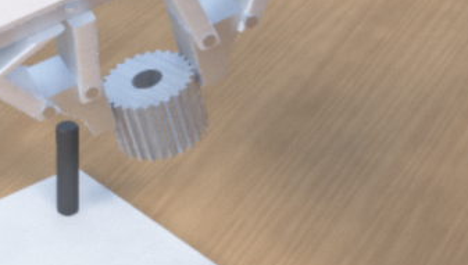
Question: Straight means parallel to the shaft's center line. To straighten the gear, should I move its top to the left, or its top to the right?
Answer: Top to the right
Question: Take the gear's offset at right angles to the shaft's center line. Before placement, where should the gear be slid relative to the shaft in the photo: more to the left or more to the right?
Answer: It should be slid more to the left.
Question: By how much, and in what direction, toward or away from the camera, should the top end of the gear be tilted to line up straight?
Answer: 6.1° away from the camera
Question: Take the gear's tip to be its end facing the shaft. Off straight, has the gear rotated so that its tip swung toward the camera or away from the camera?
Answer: Away from the camera
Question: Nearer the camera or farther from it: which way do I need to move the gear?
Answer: Farther from it.
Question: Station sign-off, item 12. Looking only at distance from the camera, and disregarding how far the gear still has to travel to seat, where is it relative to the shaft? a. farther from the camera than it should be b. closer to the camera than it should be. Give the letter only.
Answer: b
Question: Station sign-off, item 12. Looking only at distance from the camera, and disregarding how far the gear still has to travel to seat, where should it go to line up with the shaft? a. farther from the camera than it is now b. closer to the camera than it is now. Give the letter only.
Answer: a
